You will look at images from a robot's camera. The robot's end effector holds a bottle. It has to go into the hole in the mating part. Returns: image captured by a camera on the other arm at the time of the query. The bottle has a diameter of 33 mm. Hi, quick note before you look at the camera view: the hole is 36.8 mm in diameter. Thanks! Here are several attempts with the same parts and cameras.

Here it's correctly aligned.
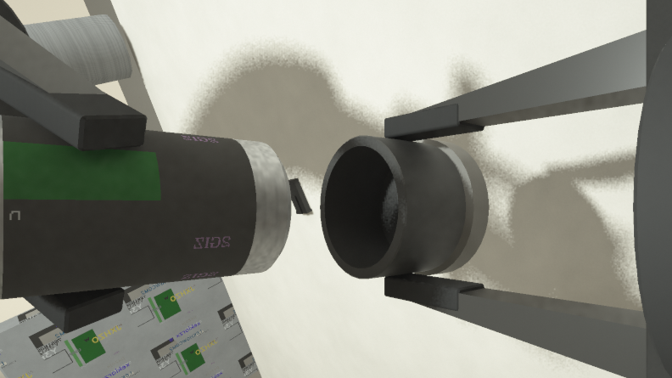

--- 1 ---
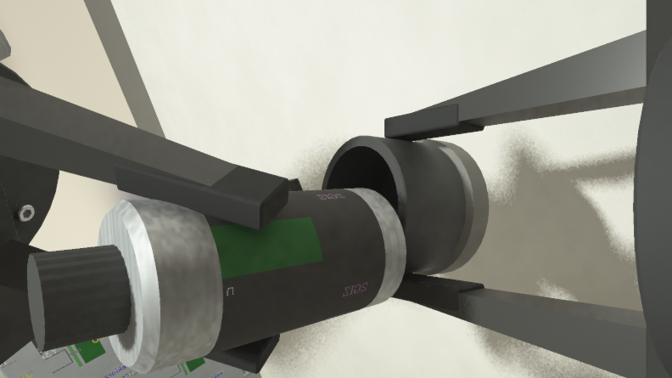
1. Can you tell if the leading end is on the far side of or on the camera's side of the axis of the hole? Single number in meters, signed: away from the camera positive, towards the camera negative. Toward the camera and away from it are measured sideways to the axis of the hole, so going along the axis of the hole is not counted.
-0.0070

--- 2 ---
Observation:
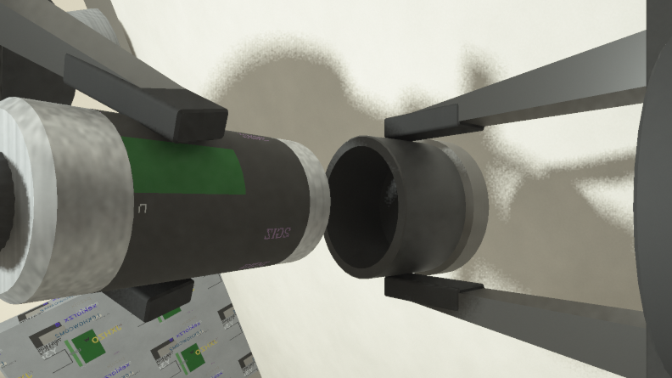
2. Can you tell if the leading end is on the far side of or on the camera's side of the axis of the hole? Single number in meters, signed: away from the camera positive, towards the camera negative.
0.0032

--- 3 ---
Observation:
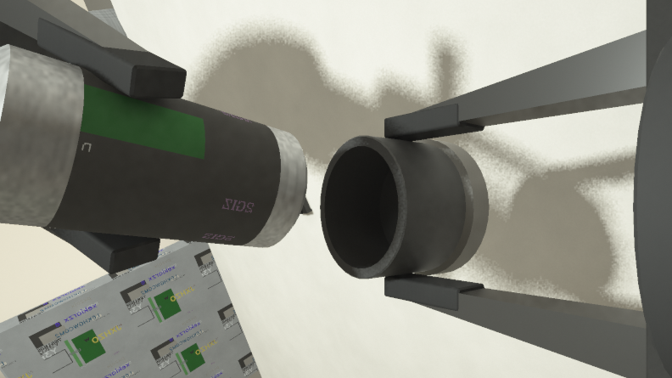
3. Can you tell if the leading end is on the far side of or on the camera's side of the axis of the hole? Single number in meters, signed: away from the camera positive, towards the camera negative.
0.0089

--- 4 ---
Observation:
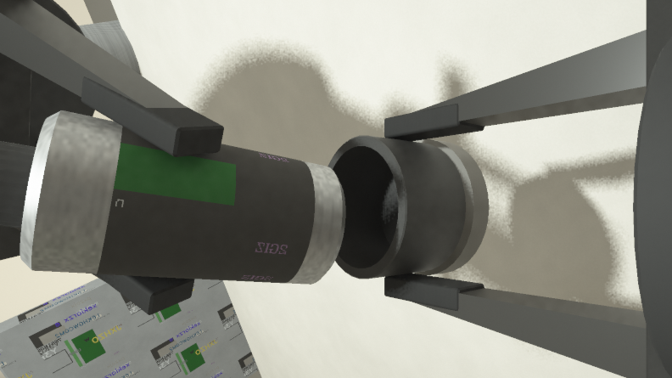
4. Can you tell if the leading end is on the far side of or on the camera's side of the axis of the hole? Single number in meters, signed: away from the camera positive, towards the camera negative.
-0.0003

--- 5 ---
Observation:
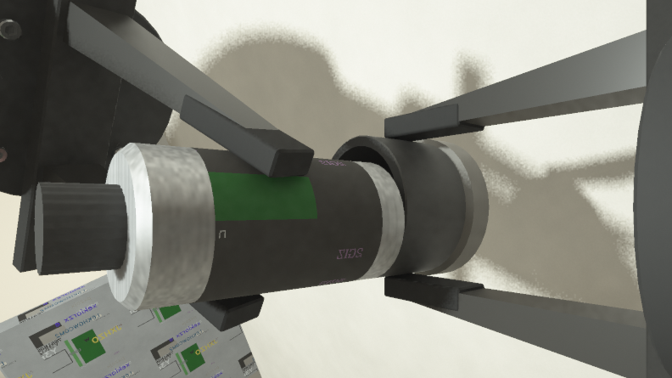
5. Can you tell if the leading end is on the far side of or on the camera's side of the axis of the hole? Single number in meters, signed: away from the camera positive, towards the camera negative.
-0.0068

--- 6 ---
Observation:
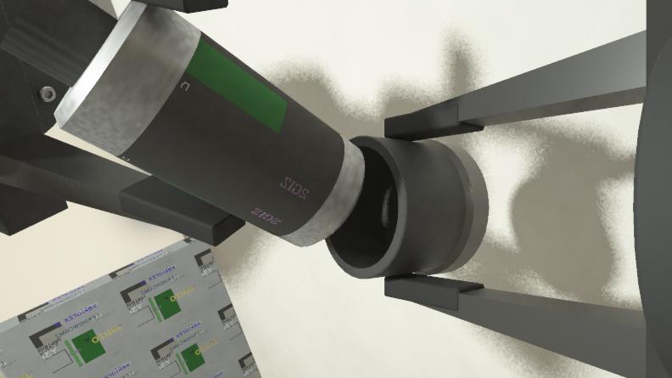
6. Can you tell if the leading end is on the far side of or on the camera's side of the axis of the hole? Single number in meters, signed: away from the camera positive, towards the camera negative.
0.0012
